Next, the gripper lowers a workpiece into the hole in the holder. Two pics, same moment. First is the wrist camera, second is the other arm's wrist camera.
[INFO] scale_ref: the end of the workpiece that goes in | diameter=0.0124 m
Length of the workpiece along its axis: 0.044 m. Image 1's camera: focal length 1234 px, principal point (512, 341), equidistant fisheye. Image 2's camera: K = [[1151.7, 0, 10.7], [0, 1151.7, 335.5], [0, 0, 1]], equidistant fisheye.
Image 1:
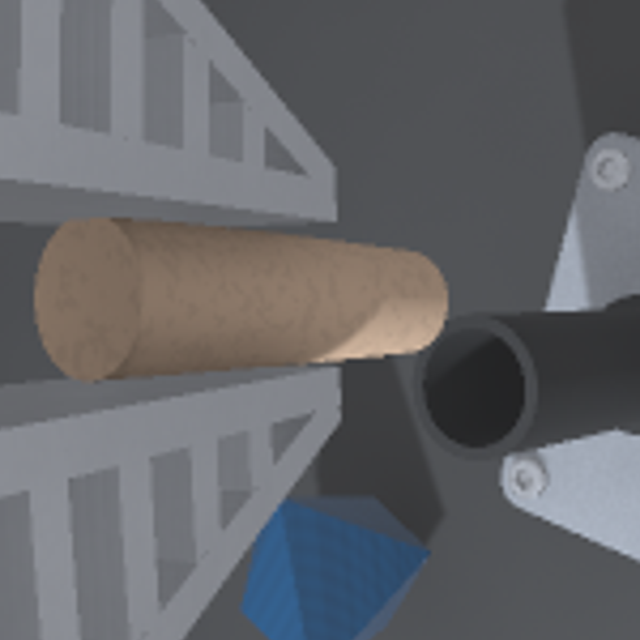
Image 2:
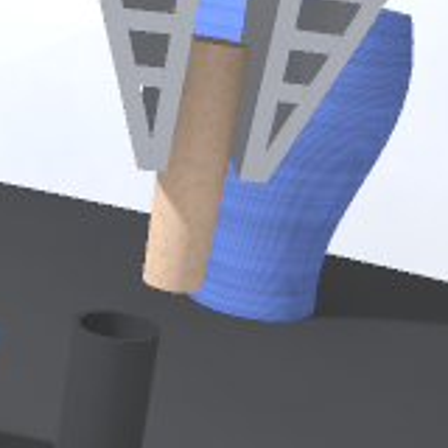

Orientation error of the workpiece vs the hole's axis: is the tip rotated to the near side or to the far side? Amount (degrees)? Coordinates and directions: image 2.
Far side, 0.4 degrees

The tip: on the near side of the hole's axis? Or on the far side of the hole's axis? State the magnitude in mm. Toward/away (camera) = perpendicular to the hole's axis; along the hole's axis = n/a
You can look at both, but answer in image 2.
Far side, 5.0 mm
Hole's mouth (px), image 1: (473, 388)
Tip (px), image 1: (405, 301)
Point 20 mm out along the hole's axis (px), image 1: (364, 402)
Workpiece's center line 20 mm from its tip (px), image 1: (283, 299)
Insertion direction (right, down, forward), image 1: [0.50, -0.04, 0.86]
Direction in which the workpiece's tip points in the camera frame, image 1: [0.49, -0.02, 0.87]
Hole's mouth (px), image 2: (116, 325)
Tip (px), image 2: (172, 282)
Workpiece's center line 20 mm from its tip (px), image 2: (190, 175)
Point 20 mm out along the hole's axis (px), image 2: (130, 218)
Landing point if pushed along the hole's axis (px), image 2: (165, 323)
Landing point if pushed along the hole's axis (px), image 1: (445, 300)
